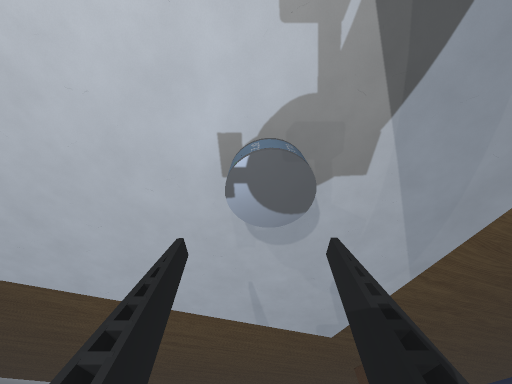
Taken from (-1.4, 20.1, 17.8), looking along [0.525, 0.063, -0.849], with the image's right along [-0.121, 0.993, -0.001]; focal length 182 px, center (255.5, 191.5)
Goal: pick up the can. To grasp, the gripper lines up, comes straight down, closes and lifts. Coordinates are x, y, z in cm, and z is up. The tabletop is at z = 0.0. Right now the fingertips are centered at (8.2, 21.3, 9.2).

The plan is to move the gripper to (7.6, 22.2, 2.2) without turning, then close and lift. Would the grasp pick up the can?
Yes
